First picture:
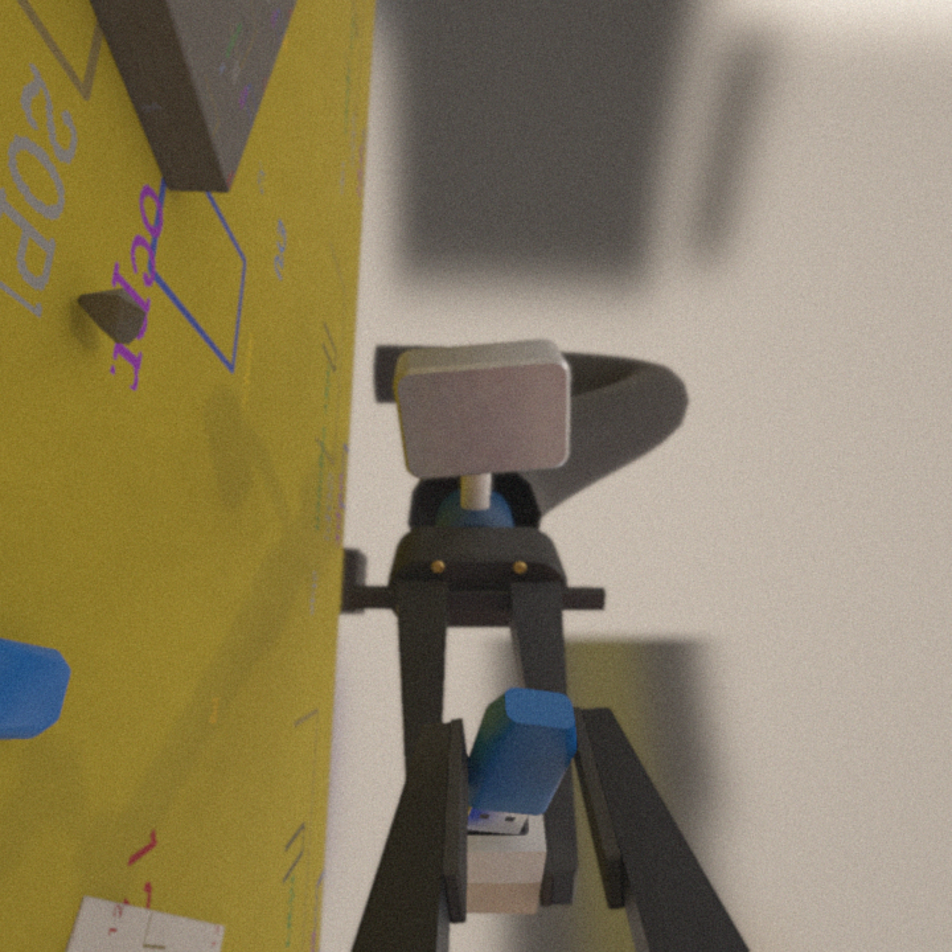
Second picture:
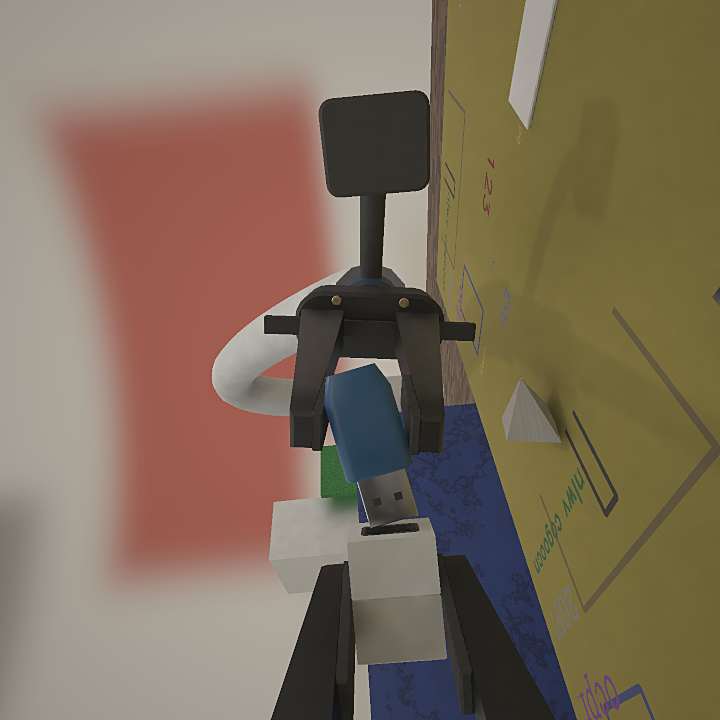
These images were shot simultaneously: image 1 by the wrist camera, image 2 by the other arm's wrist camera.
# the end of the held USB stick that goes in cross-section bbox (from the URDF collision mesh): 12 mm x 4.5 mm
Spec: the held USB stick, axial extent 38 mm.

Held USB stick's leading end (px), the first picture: (490, 821)
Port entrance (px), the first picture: (495, 820)
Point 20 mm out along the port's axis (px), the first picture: (500, 764)
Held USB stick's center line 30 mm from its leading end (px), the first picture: (528, 734)
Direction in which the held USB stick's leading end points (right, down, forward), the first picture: [-0.22, 0.83, 0.52]
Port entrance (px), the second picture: (389, 529)
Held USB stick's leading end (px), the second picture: (394, 519)
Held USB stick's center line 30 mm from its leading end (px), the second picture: (359, 400)
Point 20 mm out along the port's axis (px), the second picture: (382, 446)
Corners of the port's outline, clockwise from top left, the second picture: (364, 527), (414, 523), (416, 530), (364, 534)
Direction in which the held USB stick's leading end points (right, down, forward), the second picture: [0.28, 0.96, -0.05]
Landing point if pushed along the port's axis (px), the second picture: (394, 527)
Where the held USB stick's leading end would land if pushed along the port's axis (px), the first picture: (489, 826)
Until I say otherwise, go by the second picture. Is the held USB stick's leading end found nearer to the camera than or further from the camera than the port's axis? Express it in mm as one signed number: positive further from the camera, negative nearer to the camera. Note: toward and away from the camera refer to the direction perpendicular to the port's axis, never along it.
1.2
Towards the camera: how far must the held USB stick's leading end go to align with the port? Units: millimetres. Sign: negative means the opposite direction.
1.2
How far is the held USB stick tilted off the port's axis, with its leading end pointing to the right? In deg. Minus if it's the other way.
11
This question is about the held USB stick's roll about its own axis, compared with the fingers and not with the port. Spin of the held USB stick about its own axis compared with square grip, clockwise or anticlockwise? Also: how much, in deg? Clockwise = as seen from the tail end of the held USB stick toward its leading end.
Clockwise, 1°
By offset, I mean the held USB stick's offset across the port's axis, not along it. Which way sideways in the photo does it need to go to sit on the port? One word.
left
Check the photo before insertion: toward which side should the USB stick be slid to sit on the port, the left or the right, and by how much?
The left, 1.3 mm
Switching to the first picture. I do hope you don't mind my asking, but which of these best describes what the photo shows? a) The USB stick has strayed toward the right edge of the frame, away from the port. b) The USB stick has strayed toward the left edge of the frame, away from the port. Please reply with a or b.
b
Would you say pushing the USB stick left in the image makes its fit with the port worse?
Yes
